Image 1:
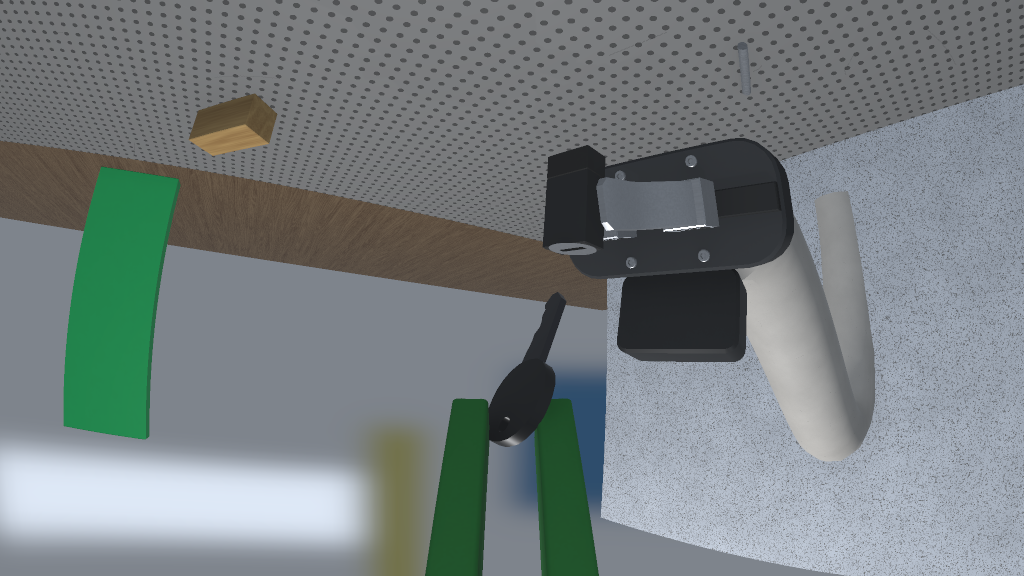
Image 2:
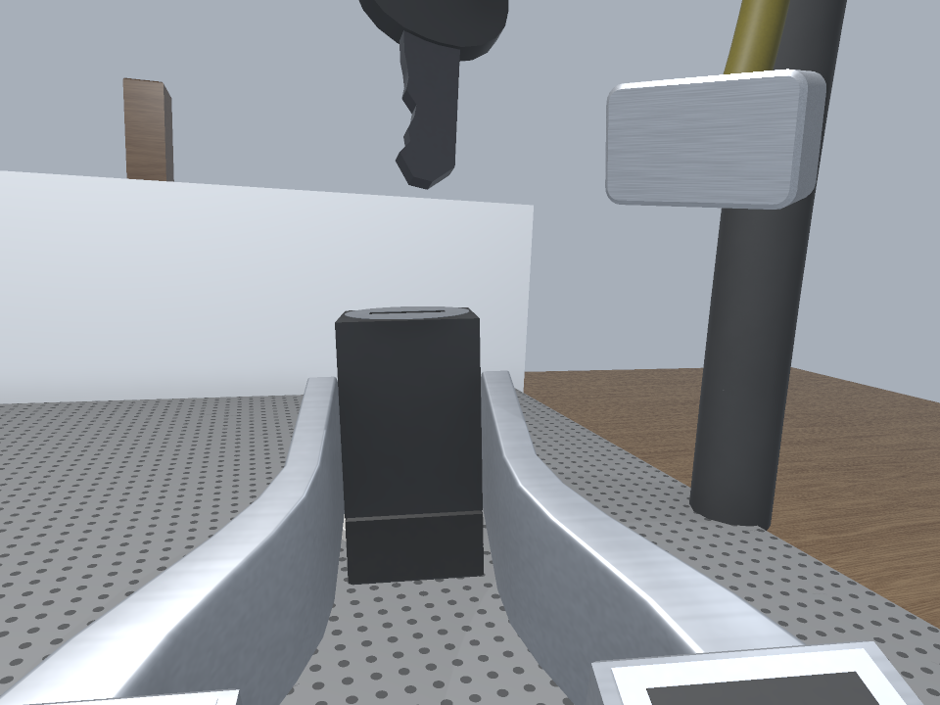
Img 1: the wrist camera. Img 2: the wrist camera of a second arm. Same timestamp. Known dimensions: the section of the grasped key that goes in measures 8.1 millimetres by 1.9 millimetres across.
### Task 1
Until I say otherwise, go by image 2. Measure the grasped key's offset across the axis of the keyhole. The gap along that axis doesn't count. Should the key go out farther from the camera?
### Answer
No
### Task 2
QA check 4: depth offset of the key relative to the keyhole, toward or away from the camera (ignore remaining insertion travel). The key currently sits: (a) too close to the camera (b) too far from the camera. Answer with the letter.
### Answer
b
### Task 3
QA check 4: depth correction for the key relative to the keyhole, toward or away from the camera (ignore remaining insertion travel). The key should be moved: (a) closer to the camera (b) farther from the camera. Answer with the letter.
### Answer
a
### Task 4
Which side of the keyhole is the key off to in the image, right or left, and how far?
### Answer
Right, 2.0 mm
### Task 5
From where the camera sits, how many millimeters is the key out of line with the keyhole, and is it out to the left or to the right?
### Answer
2.0 mm, to the right
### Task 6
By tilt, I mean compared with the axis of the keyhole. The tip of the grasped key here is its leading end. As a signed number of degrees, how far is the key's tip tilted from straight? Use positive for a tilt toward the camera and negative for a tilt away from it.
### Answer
+29°
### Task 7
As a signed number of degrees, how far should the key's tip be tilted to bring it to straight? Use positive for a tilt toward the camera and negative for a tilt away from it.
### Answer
-29°
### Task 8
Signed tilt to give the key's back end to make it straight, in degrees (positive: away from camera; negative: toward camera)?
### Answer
-29°
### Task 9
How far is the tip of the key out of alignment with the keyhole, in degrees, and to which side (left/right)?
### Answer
5 degrees, left
